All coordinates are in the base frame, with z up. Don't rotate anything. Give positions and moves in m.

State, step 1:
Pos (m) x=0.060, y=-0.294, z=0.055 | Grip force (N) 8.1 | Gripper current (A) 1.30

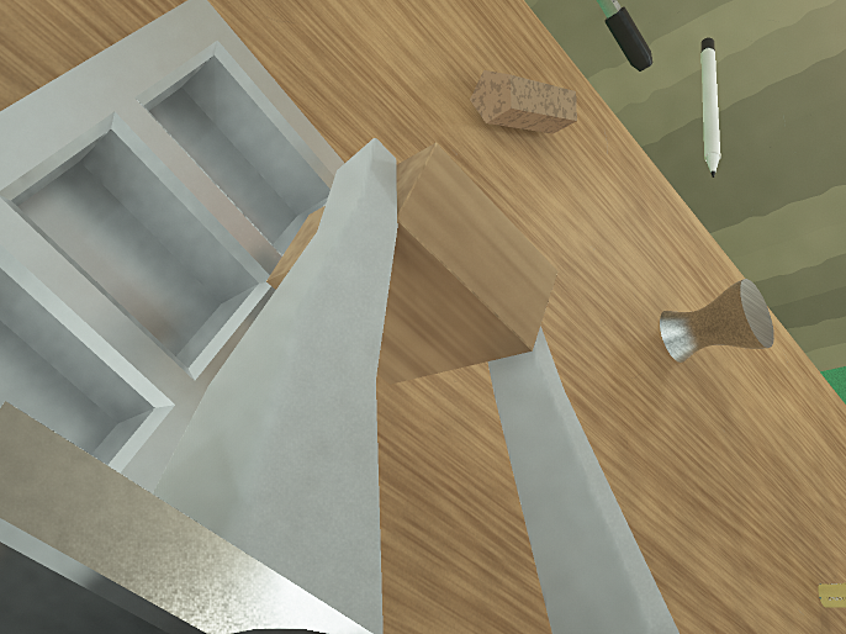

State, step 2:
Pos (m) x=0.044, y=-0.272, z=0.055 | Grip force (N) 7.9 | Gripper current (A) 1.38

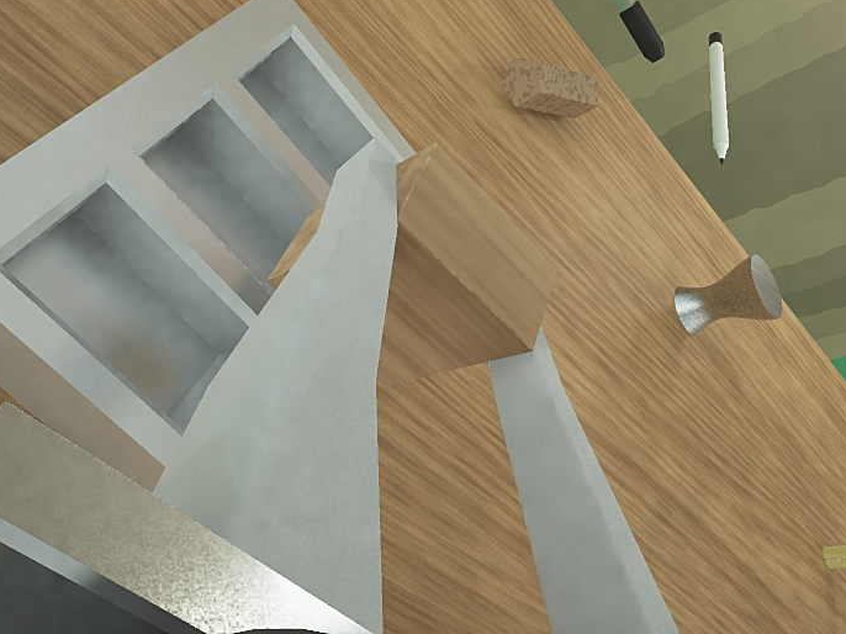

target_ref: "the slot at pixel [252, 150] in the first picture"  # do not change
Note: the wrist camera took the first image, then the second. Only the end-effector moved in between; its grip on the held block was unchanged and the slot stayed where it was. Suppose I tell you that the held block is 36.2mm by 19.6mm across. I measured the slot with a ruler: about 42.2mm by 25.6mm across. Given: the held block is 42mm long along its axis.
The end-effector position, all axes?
x=0.044, y=-0.272, z=0.055
